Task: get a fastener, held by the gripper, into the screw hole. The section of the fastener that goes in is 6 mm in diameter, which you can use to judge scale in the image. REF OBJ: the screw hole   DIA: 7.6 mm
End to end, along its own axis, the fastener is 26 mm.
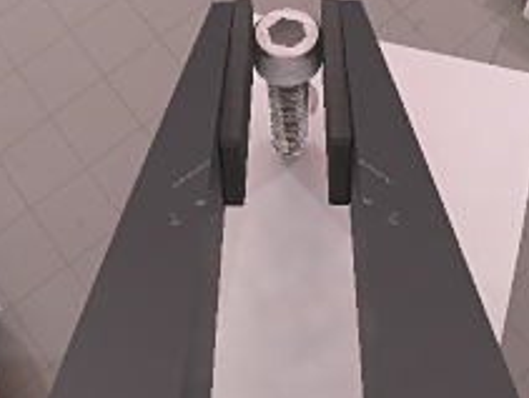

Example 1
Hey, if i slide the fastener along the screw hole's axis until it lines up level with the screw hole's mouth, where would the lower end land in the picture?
[290, 143]
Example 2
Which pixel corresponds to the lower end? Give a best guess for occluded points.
[289, 141]
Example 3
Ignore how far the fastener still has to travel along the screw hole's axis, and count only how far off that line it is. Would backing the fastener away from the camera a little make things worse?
No
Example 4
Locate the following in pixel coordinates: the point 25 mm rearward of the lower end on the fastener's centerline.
[287, 38]
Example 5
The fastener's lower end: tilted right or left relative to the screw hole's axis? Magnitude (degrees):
left, 3 deg
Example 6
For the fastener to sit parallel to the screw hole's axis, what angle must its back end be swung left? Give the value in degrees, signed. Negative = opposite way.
3
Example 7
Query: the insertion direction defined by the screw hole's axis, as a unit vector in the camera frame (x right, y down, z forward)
[0.03, 0.48, 0.88]
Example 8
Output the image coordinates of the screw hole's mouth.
[294, 99]
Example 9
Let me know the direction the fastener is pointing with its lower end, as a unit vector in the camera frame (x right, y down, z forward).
[0.00, 0.66, 0.76]
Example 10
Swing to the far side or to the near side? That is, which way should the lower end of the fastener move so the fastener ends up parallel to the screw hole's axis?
far side
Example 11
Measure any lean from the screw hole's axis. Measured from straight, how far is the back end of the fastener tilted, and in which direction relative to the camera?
12°, away from the camera
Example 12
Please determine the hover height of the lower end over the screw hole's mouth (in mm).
1 mm
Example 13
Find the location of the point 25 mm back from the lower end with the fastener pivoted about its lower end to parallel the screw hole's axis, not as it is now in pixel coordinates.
[280, 74]
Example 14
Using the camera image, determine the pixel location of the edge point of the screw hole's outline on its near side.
[297, 121]
